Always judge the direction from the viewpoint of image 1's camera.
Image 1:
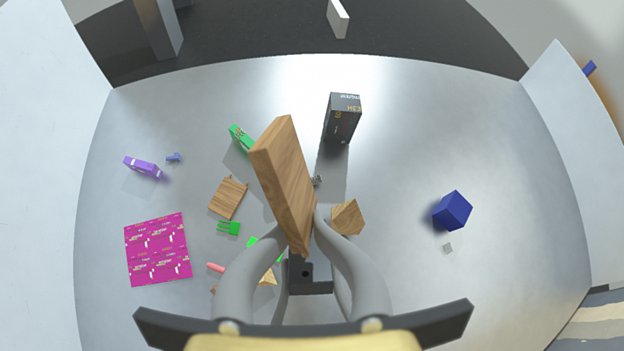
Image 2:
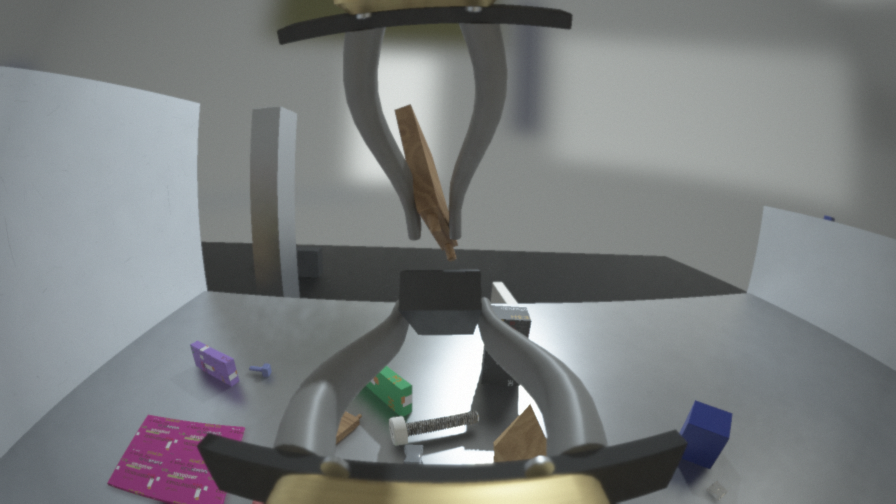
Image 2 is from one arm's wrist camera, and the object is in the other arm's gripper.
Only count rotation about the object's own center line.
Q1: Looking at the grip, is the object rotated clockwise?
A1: Yes
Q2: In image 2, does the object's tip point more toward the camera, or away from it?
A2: Toward
